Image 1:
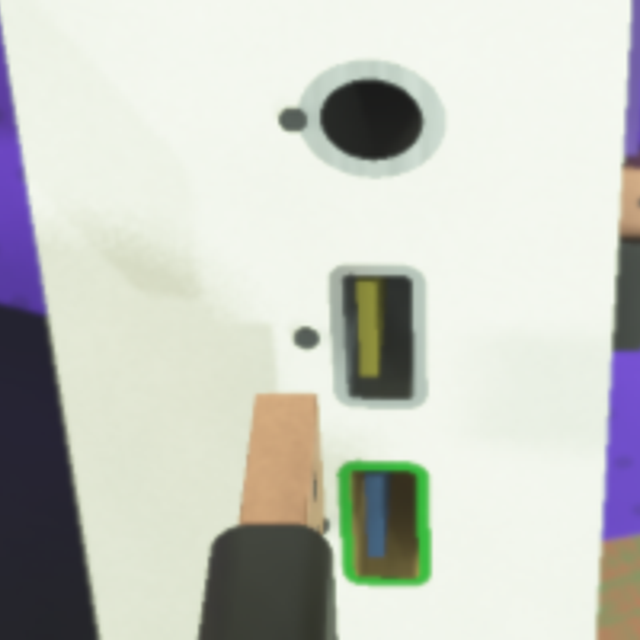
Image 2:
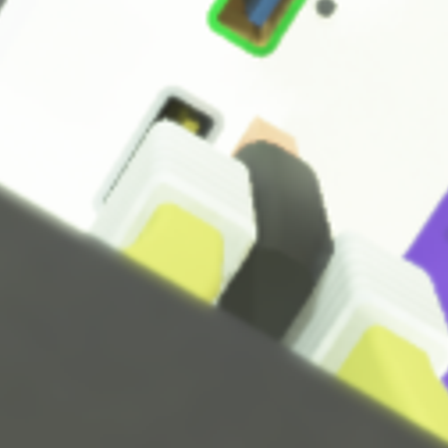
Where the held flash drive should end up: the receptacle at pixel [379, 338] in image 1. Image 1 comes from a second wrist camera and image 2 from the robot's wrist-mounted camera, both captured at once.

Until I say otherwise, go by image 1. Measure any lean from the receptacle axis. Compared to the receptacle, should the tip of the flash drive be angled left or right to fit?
Right.

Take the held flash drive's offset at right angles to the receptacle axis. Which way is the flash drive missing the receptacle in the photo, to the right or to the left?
It's missing it to the left.

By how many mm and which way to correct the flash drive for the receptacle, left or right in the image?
5 mm right

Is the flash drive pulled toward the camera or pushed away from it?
pushed

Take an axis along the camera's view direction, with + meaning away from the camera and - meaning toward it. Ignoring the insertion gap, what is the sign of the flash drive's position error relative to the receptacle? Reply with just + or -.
+
